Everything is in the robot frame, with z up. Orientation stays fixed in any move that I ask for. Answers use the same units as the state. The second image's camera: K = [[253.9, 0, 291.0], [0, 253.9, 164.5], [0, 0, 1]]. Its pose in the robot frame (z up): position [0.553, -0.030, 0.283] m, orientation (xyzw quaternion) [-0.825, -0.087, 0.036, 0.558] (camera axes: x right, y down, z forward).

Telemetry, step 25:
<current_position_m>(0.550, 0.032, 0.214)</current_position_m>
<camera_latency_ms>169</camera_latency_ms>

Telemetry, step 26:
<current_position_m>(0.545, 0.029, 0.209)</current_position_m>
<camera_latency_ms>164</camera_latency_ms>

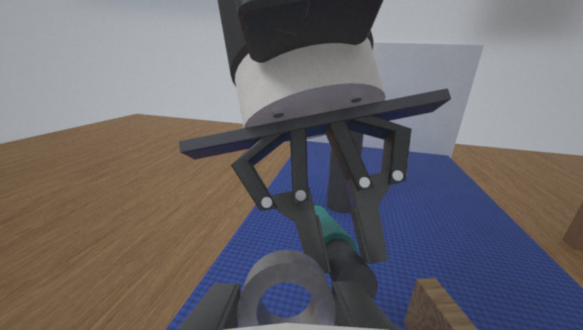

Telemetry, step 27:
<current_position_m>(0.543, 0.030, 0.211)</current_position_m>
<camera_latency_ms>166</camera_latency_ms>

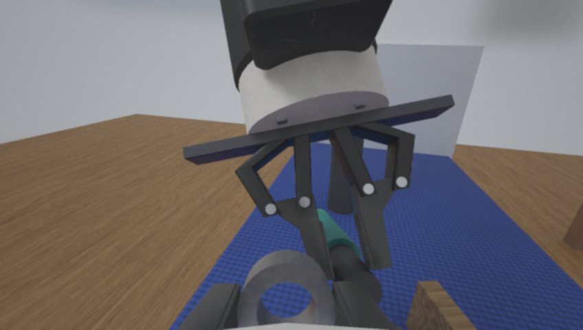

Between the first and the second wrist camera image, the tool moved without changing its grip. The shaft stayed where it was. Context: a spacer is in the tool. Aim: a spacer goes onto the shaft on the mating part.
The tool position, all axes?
(0.543, 0.030, 0.211)
